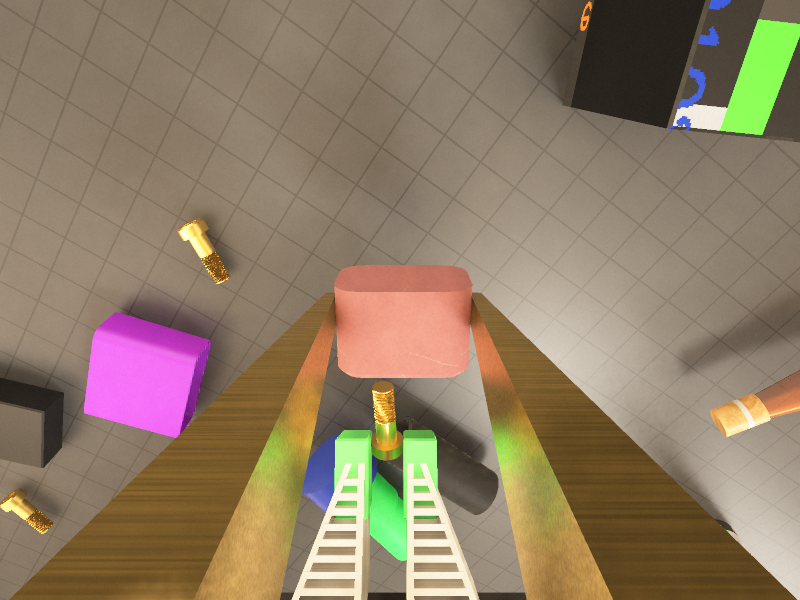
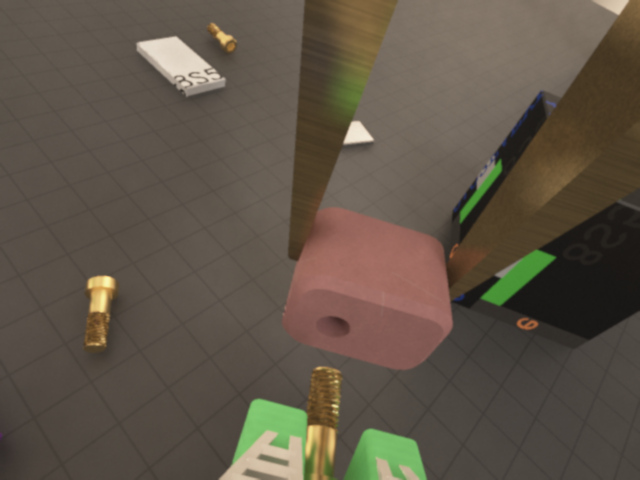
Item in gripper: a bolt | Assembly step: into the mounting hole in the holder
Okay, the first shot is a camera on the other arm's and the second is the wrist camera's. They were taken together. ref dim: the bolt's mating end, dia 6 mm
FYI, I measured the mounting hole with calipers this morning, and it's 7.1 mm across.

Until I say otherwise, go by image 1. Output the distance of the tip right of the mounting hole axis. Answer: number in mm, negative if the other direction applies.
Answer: 0.6
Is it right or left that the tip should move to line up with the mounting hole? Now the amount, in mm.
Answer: Left, 0.6 mm
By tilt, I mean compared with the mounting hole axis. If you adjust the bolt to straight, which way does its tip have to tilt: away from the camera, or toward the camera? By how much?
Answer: Away from the camera, 5 degrees
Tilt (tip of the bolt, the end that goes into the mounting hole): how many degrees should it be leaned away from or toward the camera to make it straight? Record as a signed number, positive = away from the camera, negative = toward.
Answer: 5°
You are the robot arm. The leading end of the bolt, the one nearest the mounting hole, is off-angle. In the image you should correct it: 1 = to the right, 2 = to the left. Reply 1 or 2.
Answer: 1
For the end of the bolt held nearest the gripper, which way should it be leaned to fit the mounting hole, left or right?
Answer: left
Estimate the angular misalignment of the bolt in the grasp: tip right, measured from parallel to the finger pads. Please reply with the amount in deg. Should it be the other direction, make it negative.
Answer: -3
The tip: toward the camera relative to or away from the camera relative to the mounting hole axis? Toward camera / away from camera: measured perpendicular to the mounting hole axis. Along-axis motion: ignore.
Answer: Away
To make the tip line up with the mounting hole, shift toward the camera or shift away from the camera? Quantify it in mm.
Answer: Toward, 1.8 mm
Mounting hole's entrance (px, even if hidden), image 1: (380, 358)
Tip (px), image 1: (382, 386)
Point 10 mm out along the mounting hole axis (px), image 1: (380, 392)
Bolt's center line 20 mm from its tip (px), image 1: (387, 445)
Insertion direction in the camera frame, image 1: [0.00, -0.95, -0.33]
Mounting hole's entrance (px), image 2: (333, 327)
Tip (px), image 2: (326, 373)
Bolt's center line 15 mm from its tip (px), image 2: (317, 460)
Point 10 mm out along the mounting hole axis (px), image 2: (326, 371)
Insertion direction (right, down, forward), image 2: [0.14, -0.66, 0.73]
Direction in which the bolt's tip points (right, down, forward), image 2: [0.11, -0.74, 0.67]
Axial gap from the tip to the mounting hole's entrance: 9.2 mm
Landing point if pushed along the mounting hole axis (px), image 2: (332, 332)
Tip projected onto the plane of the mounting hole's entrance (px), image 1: (382, 355)
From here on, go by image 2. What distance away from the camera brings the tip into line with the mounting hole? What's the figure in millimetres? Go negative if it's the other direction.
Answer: -1.9
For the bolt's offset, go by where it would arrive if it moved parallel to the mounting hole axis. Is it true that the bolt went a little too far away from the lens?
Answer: Yes
